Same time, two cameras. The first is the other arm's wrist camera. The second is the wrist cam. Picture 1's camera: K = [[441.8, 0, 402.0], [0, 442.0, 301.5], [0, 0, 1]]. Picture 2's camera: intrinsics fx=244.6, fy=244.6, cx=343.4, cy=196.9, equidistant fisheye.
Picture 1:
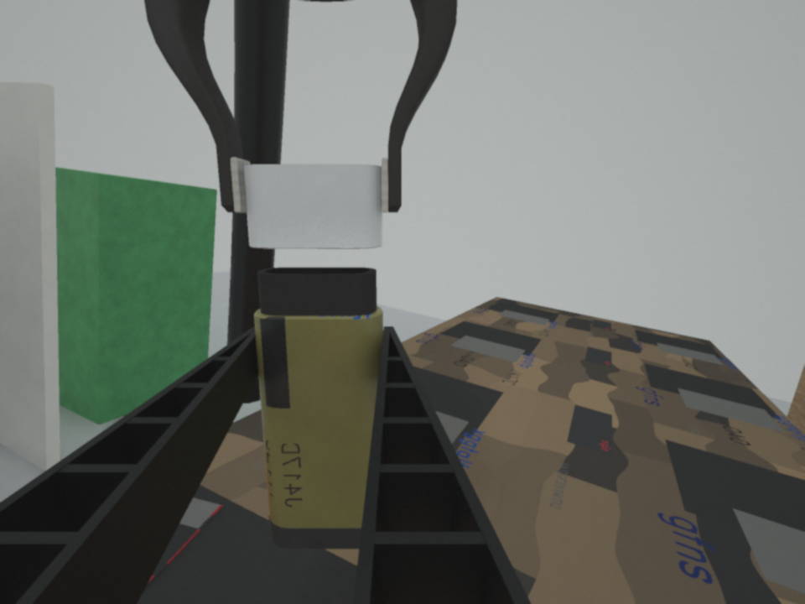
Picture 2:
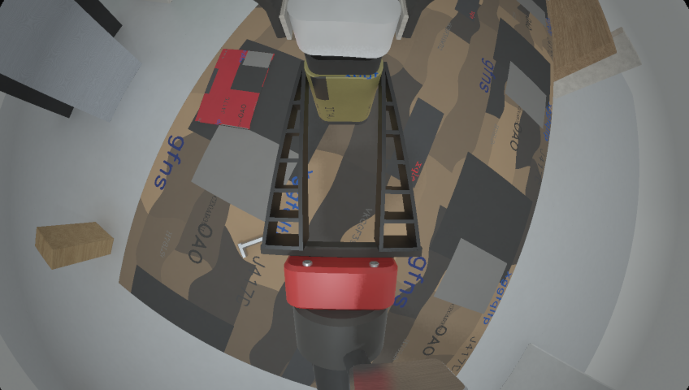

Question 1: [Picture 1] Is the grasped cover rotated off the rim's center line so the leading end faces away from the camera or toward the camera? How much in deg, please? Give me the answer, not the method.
0°
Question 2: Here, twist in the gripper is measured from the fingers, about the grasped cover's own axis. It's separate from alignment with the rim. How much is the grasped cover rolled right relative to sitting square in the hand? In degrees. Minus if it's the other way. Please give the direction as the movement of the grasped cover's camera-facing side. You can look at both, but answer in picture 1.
-4
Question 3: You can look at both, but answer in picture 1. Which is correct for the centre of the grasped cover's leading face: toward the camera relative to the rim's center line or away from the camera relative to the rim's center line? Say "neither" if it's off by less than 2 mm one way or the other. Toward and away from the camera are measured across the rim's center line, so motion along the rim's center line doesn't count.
neither
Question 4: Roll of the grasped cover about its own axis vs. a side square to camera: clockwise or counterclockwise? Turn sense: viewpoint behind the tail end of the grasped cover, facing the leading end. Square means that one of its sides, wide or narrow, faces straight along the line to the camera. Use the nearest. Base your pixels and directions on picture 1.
Clockwise
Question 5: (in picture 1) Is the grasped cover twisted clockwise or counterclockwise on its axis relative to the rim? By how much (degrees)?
Clockwise, 3°
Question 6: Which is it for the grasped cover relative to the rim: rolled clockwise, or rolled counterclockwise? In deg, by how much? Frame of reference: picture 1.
Clockwise, 3°
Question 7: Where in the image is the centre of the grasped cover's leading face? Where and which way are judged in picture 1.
[317, 245]
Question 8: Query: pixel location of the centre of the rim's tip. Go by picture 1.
[317, 270]
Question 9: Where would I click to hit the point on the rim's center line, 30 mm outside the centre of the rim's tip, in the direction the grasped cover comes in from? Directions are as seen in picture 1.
[313, 167]
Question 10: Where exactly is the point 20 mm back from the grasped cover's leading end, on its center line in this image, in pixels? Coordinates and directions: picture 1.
[314, 176]
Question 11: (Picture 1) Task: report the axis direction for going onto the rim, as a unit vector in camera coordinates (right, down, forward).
[0.00, 0.98, 0.22]
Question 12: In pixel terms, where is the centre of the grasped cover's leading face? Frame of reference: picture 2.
[343, 39]
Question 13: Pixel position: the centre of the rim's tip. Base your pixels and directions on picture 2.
[343, 48]
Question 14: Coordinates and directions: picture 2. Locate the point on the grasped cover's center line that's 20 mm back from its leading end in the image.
[343, 8]
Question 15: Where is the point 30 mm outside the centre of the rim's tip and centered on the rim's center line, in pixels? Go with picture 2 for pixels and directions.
[343, 3]
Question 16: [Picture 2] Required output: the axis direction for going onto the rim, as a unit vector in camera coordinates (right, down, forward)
[0.00, 0.00, 1.00]
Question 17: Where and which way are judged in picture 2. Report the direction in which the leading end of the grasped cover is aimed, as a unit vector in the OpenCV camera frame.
[0.00, 0.00, 1.00]
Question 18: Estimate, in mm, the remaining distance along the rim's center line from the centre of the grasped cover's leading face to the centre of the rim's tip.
7.5 mm
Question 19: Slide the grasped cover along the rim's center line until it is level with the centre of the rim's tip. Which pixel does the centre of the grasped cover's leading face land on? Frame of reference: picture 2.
[343, 48]
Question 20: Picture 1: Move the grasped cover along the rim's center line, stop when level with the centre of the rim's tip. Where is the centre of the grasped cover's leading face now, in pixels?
[318, 270]
